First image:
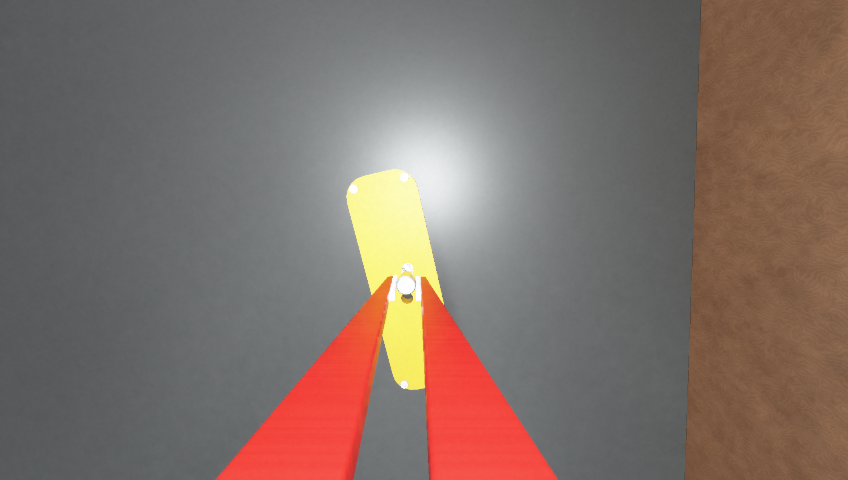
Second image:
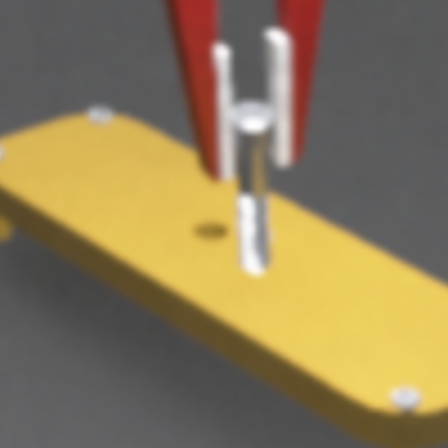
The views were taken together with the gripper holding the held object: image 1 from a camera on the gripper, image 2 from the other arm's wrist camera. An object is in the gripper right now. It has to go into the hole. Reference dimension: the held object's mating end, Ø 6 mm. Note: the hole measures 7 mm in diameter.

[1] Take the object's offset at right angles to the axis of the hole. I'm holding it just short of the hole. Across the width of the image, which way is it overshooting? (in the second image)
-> To the right.
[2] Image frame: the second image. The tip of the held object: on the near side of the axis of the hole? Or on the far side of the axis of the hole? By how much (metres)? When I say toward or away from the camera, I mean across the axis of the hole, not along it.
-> Near side, 0.0164 m
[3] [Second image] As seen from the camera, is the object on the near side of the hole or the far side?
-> near
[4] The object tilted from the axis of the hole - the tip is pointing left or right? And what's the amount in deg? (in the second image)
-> Right, 2°
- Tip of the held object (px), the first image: (407, 268)
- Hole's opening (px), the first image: (407, 298)
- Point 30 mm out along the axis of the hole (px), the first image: (403, 321)
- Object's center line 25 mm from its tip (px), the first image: (406, 283)
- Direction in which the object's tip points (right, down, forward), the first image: [-0.02, -0.18, 0.98]
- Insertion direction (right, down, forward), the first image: [0.01, -0.17, 0.99]
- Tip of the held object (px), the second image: (254, 264)
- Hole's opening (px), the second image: (211, 231)
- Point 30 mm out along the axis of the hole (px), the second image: (209, 78)
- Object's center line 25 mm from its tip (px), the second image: (251, 135)
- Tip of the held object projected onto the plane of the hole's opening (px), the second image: (254, 273)
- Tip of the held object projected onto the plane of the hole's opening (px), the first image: (407, 267)
